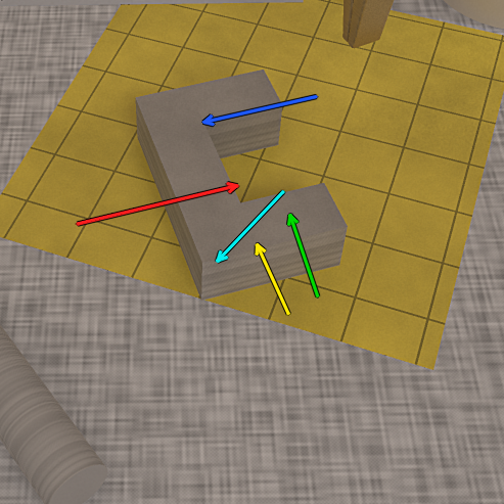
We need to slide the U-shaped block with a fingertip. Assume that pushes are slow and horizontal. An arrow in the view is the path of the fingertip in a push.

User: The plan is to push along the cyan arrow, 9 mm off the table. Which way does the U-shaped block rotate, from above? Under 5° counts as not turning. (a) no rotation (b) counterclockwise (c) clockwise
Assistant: c
